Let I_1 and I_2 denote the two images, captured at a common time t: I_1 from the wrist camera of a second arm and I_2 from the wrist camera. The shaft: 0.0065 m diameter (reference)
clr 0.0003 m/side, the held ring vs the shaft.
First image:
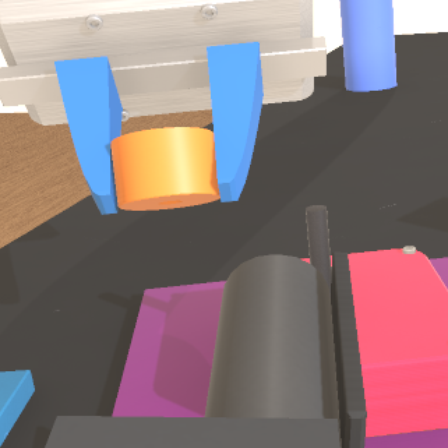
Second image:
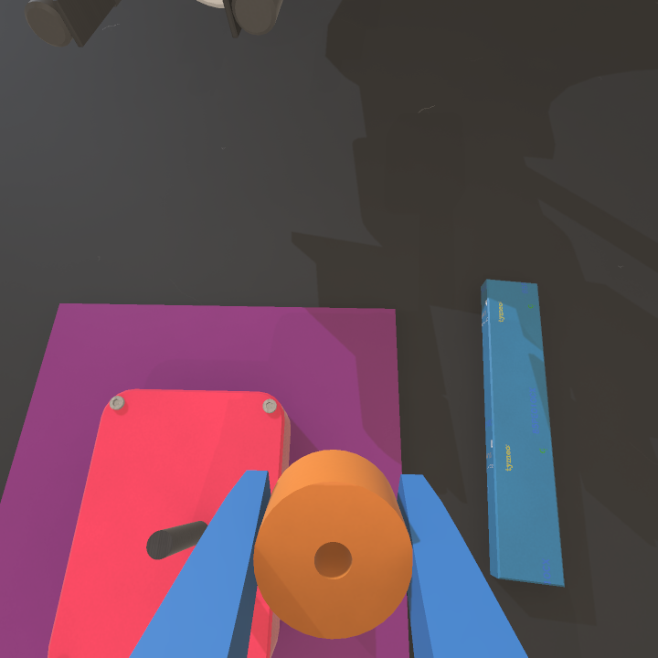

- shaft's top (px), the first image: (316, 208)
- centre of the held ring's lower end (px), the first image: (170, 202)
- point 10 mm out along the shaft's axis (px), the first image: (313, 176)
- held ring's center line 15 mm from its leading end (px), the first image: (164, 151)
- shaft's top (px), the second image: (159, 544)
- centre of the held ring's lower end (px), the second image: (332, 512)
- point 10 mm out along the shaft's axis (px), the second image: (141, 550)
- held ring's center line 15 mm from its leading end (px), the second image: (333, 549)
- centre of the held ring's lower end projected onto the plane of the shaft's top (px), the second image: (332, 510)
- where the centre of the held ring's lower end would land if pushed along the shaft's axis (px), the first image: (174, 231)

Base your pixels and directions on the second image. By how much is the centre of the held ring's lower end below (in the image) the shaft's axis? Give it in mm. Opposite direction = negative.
-7.7

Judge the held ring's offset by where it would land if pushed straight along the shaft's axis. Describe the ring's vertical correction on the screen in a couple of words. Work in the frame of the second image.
Move it down

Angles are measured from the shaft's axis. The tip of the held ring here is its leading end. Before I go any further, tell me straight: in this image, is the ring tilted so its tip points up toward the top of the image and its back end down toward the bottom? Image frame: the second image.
Yes

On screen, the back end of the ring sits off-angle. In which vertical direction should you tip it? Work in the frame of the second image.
Up

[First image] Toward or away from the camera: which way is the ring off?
Toward the camera

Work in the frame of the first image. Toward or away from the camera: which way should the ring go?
Away from the camera
